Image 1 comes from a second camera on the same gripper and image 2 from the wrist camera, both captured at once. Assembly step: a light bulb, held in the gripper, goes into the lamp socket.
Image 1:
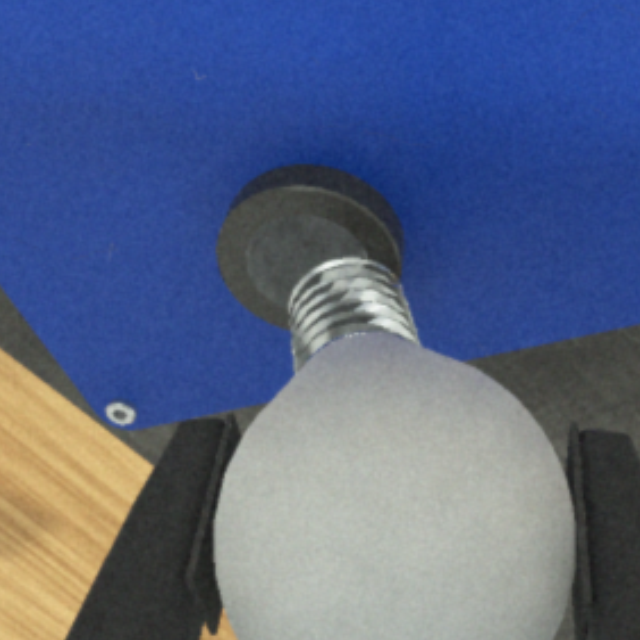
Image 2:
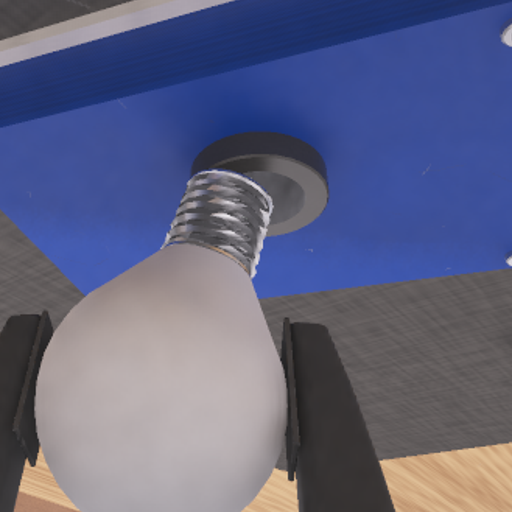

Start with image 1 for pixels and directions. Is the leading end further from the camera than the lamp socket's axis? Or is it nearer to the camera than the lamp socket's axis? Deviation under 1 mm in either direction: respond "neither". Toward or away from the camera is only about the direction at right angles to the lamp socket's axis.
Further

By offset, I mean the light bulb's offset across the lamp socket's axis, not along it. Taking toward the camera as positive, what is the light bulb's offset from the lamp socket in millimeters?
-3 mm

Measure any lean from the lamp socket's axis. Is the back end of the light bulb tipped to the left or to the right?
right

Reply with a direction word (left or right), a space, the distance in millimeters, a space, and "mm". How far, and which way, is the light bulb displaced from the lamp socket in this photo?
right 6 mm

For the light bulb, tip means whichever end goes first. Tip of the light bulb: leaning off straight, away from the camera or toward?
Away

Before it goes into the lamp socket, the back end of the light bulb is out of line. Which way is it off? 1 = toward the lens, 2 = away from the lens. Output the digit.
1
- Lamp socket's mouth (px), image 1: [307, 266]
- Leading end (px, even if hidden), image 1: [345, 301]
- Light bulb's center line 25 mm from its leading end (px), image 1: [373, 431]
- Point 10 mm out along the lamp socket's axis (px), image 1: [295, 313]
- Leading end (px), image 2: [230, 195]
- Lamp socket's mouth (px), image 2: [258, 200]
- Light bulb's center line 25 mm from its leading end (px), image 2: [189, 314]
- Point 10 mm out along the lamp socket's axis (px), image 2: [260, 244]
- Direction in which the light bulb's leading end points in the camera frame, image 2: [0.34, -0.74, 0.58]
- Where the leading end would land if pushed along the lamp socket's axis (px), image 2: [230, 185]
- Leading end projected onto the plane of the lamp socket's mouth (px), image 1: [347, 291]

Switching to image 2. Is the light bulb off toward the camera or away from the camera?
toward the camera
